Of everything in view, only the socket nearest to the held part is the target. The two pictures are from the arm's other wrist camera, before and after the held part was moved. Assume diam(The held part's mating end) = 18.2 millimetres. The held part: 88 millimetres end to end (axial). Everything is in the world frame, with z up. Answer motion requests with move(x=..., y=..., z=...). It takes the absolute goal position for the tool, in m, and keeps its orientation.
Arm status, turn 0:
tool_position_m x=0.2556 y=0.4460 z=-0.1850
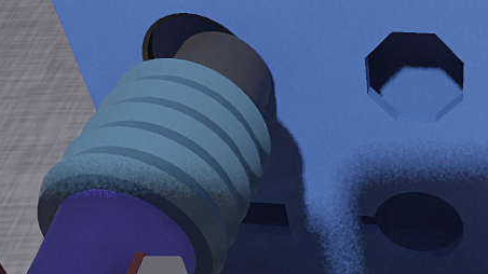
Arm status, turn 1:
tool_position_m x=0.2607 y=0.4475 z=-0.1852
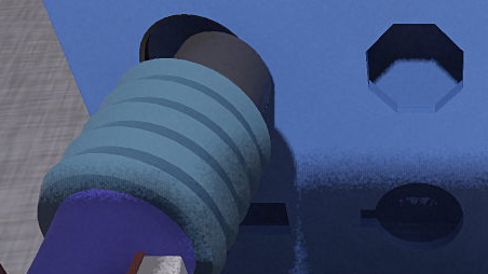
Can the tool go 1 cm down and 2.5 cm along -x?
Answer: move(x=0.2357, y=0.4475, z=-0.1952)
